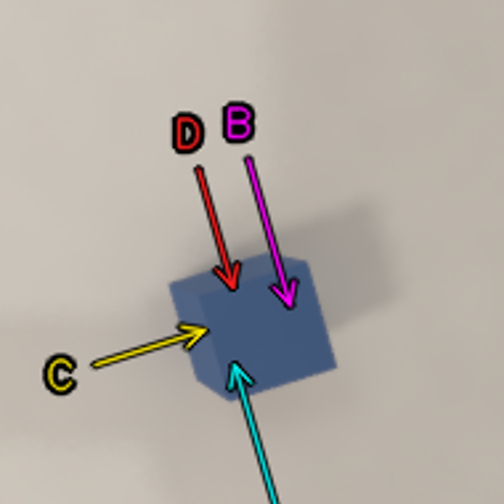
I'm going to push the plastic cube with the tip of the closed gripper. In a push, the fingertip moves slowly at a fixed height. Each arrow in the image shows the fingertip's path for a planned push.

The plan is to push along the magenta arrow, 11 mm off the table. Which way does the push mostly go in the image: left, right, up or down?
down

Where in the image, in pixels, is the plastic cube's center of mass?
(248, 323)

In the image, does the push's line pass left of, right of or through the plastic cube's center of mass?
Right of it

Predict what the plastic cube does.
It slides, and turns clockwise by about 30° (seen from above).
